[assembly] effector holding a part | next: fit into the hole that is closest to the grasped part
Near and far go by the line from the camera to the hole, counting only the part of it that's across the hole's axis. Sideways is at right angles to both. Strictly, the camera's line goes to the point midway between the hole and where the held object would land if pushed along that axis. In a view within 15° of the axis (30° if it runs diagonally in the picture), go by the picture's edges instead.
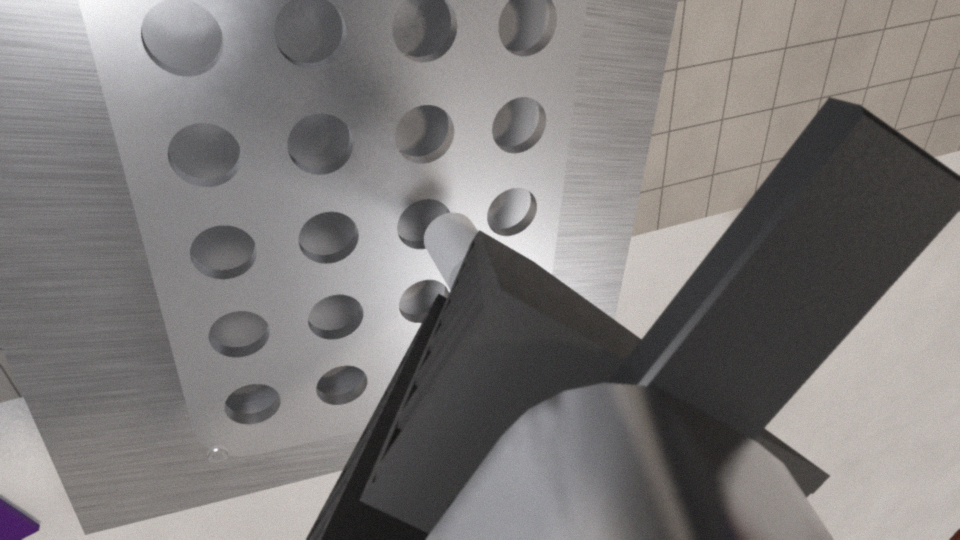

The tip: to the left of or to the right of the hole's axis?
Right

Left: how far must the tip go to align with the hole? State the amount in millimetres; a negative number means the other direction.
4.4
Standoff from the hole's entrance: 9.7 mm
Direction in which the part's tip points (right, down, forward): [-0.35, -0.53, 0.77]
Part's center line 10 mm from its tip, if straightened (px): (459, 251)
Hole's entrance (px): (424, 224)
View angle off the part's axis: 35.4°
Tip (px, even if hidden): (448, 234)
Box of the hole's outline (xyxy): [397, 199, 451, 249]
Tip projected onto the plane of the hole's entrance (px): (438, 219)
